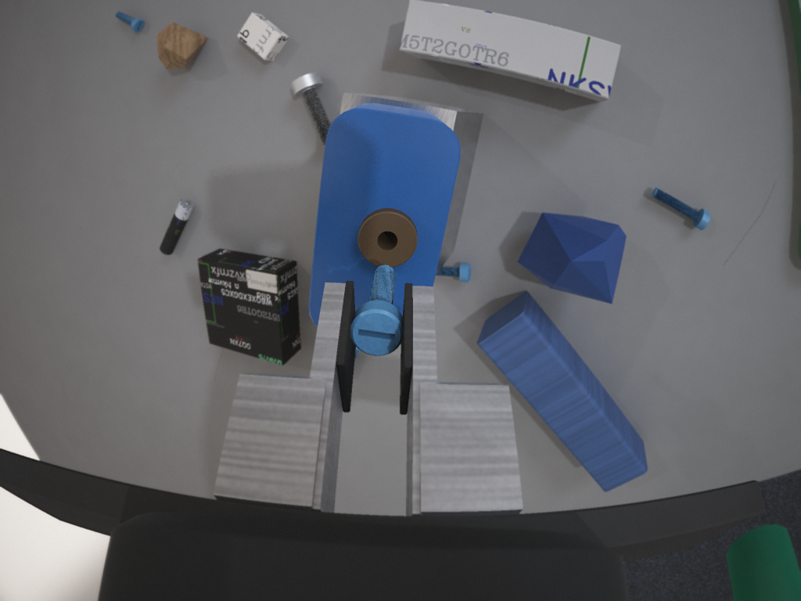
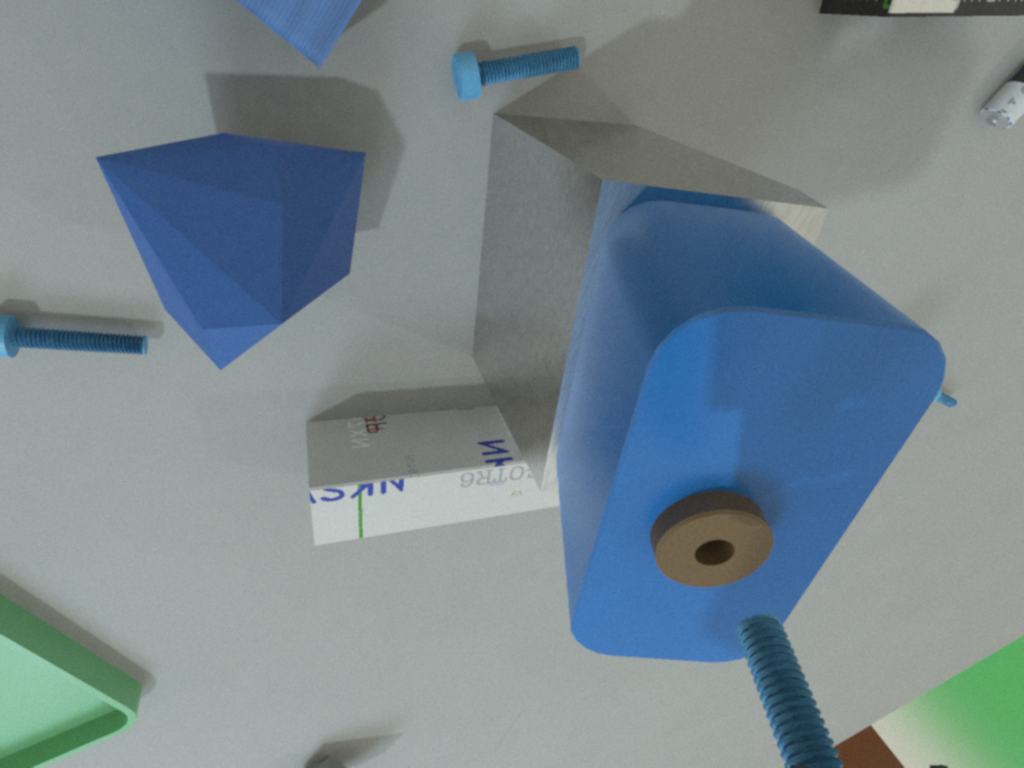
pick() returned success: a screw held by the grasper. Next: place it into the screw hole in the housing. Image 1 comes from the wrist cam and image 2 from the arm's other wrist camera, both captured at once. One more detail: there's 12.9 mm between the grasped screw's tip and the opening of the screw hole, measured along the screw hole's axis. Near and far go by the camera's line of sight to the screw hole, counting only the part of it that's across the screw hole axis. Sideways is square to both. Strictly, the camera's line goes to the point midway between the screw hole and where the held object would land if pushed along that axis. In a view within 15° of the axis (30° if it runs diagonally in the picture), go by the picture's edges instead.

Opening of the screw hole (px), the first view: (387, 240)
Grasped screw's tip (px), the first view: (385, 274)
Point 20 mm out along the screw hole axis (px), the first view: (385, 271)
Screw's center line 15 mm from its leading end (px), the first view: (381, 300)
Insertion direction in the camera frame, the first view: [0.00, -0.45, 0.89]
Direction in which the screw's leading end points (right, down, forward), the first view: [0.02, -0.41, 0.91]
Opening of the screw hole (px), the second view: (714, 552)
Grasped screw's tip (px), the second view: (757, 625)
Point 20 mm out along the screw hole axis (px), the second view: (772, 710)
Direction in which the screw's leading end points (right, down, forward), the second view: [-0.02, -0.60, 0.80]
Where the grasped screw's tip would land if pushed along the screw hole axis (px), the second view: (721, 533)
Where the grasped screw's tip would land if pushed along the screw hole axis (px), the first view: (386, 254)
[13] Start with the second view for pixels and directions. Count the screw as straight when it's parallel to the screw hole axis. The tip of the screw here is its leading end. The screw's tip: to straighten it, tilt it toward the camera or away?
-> Away, by 3°.
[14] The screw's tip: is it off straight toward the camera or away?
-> Toward, by 3°.
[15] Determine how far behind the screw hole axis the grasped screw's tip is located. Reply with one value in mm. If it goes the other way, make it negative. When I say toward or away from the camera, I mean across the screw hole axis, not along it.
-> -3
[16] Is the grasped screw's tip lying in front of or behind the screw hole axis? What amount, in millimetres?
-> 3 mm in front
